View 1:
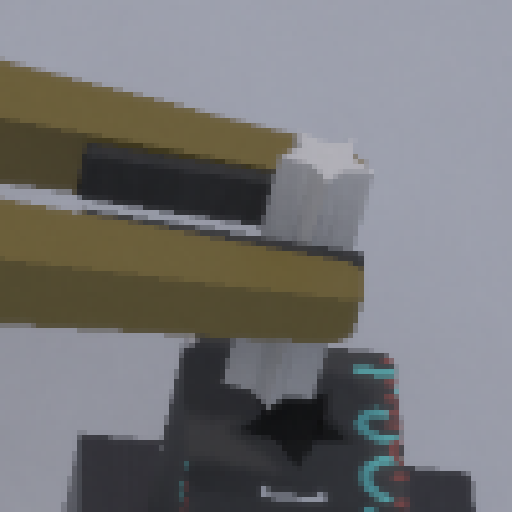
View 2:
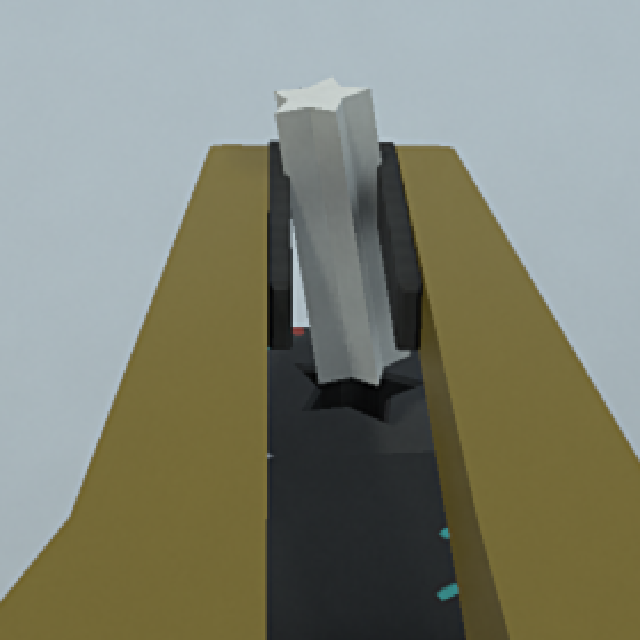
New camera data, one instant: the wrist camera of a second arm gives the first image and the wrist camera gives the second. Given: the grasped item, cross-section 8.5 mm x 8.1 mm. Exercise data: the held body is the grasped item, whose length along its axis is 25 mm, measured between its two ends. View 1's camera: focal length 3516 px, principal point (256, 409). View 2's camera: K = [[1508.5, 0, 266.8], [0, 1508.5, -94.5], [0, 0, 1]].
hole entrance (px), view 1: (294, 420)
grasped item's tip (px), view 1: (268, 382)
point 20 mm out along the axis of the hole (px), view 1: (334, 260)
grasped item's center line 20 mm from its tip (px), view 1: (315, 199)
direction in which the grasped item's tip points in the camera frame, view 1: [-0.21, 0.81, 0.55]
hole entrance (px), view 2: (355, 384)
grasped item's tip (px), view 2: (359, 361)
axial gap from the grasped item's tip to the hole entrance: 4.3 mm
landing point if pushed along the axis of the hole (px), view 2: (358, 405)
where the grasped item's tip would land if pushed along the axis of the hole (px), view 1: (259, 415)

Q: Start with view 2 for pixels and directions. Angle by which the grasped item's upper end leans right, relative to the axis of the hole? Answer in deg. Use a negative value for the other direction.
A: -9

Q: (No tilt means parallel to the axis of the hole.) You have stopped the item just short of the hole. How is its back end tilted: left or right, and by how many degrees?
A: Left, 9°

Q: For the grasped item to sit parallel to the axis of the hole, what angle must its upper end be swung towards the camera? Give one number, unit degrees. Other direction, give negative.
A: +1

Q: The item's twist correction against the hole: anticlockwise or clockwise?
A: The twist correction is anticlockwise.

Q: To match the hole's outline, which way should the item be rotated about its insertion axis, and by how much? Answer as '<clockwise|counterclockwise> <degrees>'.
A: counterclockwise 4

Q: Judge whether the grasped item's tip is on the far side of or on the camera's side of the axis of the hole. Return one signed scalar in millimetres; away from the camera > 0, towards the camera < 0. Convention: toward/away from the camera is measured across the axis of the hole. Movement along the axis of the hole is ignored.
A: -3.3

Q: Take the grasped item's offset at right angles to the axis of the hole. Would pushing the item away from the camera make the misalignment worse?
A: No
